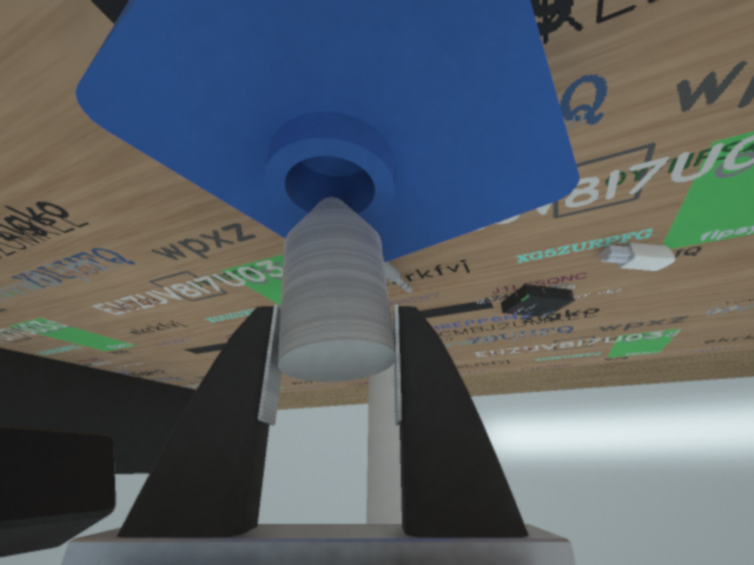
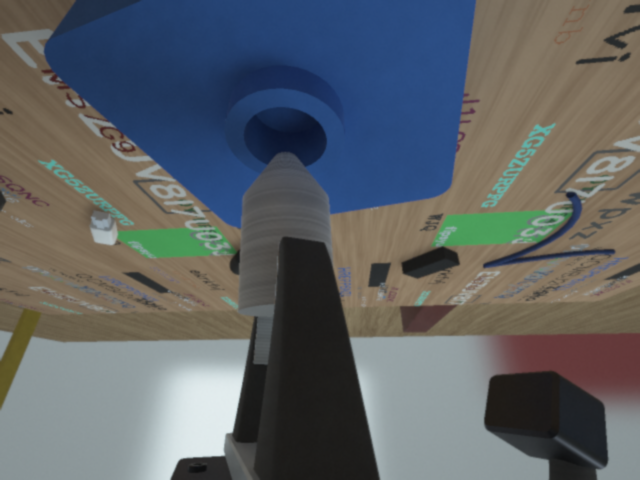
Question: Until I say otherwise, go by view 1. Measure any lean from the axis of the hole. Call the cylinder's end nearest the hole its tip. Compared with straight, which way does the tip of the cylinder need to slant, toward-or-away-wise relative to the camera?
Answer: Toward the camera
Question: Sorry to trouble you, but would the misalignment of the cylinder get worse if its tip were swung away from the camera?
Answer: Yes
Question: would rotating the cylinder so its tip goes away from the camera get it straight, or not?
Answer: no
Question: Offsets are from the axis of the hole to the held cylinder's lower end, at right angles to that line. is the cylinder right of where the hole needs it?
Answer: yes
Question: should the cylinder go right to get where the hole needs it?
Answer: no
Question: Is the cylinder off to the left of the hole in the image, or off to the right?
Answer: It's off to the right.
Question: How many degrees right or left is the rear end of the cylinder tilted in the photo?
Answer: 5° right.
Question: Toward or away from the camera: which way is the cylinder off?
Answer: Toward the camera
